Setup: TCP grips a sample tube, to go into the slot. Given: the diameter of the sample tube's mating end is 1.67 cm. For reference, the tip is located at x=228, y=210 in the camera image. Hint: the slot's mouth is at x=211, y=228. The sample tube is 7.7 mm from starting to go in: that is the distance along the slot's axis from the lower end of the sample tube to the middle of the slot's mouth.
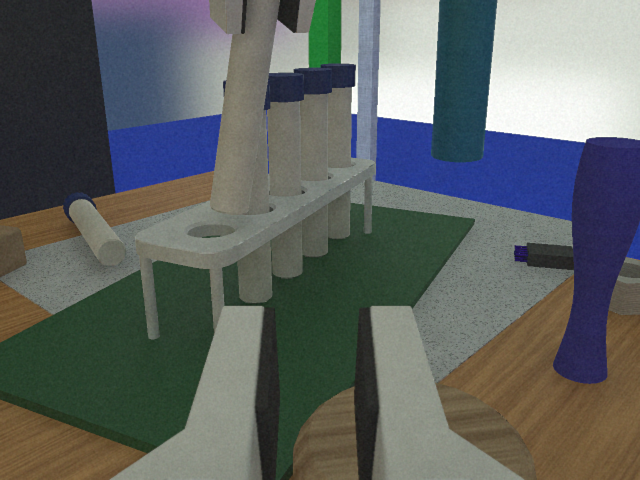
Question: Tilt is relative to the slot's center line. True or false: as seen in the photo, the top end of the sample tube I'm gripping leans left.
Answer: False

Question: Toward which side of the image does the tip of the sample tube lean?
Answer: Left

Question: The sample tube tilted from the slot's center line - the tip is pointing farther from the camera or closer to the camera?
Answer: Closer

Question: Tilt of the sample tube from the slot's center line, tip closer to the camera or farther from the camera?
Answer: Closer

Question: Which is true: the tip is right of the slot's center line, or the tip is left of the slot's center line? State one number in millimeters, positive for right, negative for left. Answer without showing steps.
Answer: +8.0

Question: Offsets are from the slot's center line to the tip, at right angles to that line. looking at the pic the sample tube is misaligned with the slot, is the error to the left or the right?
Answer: to the right

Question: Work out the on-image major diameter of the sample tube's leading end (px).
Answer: 35 px

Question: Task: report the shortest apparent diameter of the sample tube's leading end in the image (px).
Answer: 8 px

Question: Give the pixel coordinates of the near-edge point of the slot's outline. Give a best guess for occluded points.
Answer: x=211, y=236

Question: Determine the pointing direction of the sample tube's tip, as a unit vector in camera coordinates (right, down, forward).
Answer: [-0.17, 0.95, 0.26]

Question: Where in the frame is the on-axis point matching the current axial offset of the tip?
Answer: x=209, y=211

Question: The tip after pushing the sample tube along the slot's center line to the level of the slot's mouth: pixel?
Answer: x=229, y=226

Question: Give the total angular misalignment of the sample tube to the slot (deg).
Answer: 11.4 degrees
